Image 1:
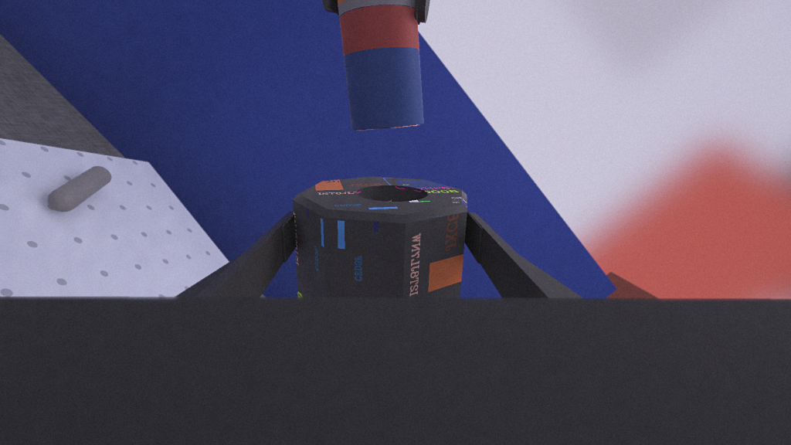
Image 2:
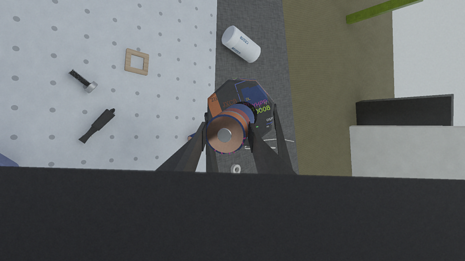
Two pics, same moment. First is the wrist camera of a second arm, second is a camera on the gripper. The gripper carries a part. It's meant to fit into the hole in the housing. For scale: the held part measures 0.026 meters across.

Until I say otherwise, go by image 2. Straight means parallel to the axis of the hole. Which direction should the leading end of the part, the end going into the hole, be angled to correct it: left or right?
left
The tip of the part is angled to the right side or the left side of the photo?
It is angled to the right side.
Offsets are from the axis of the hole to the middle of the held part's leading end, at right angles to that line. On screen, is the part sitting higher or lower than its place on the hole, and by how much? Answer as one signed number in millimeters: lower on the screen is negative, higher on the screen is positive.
+2 mm
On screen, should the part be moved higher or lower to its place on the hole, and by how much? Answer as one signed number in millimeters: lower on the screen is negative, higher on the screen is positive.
-2 mm
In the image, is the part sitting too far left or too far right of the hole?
Left
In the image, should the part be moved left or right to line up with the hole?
Right
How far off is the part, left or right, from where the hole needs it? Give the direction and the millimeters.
2 mm left
